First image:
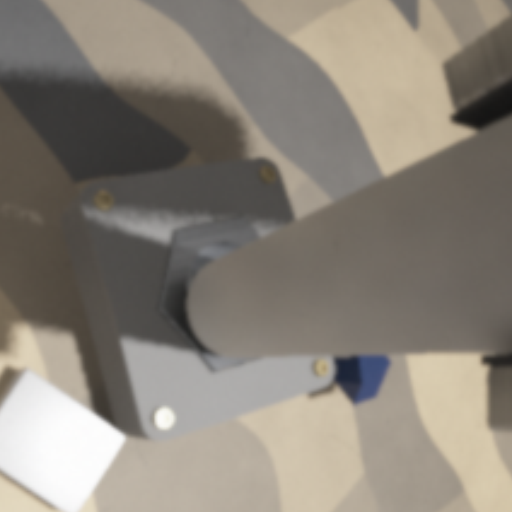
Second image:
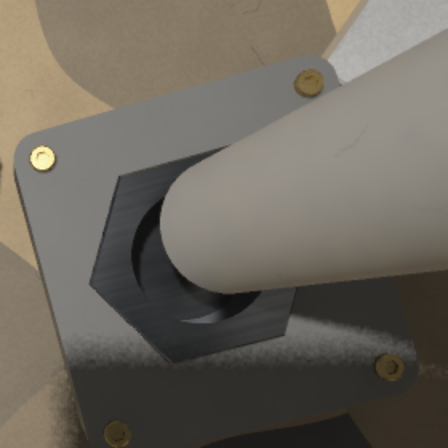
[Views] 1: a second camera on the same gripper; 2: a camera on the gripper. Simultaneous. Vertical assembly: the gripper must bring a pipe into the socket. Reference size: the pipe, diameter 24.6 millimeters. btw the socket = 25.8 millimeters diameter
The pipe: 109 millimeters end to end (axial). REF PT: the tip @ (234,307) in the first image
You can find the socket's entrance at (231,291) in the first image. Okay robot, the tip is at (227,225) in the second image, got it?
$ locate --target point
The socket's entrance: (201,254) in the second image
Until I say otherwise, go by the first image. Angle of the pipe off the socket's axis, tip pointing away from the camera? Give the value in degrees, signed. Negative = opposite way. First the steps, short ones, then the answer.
Tip at (234,307)
50 mm back along its center line: (337,282)
If it were straight, that would be at (373,269)
The difference has a component of 34.7 px toward the camera
At about 3.98 px/mm, that's 34.7 / 3.98 = 8.7 mm
Its rear end leans asin(8.7 / 50) = 10° that way, so its tip points away from the camera
Final answer: 10
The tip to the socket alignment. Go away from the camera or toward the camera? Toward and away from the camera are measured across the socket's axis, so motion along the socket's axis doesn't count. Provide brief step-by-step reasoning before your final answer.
The first image: tip at (234,307), socket at (231,291)
The second image: tip at (227,225), socket at (201,254)
Let g be the gap along the axis, d the offset away from the first image's camera, and s the offset downward in the first image
s ≈ 3.9 mm
In the first image it looks -0.6 mm out along the axis: 0.53 g + 0.85 d - 0.02 s = -0.6
In the second image it looks 5.2 mm out along the axis: 0.23 g - 0.97 d - 0.12 s = 5.2
Solving: g = 6.1 mm, d = -4.4 mm
Final answer: Away
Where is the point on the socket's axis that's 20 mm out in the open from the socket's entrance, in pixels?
(275,277)
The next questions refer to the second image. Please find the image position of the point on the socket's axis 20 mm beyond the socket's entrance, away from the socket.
(231,249)
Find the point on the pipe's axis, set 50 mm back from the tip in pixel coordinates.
(417,165)
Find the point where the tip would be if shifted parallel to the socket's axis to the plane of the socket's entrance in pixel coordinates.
(218,227)
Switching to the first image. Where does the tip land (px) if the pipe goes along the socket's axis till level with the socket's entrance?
(222,310)
